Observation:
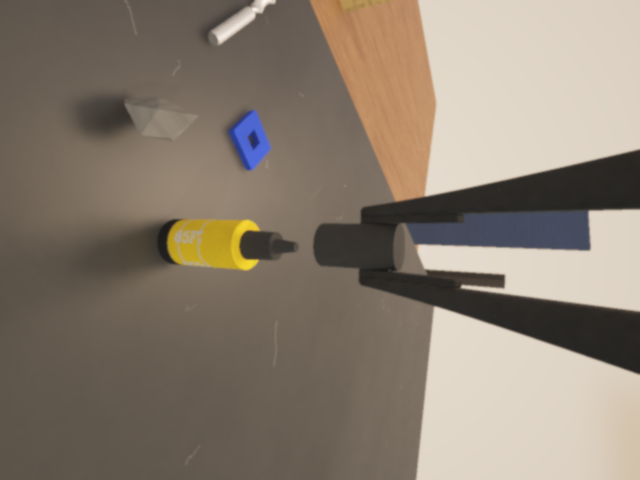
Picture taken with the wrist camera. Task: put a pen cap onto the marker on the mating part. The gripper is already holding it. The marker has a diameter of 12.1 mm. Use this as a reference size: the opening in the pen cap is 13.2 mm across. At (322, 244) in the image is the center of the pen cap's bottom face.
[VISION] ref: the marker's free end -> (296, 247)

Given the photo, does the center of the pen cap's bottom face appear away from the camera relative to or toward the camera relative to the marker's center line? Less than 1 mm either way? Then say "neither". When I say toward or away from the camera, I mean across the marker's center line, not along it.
neither
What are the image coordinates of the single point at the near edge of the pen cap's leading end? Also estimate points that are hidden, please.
(312, 244)
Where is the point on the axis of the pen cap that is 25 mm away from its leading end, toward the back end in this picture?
(390, 247)
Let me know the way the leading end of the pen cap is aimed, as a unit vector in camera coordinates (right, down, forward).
[-0.90, -0.03, 0.44]
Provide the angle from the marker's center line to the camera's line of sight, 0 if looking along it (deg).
60°
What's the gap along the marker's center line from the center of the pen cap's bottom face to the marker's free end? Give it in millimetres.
11 mm
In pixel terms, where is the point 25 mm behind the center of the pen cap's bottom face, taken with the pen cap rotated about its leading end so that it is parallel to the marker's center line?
(390, 247)
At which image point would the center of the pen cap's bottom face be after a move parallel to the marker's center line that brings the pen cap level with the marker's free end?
(296, 243)
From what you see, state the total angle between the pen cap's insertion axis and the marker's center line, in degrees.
0°
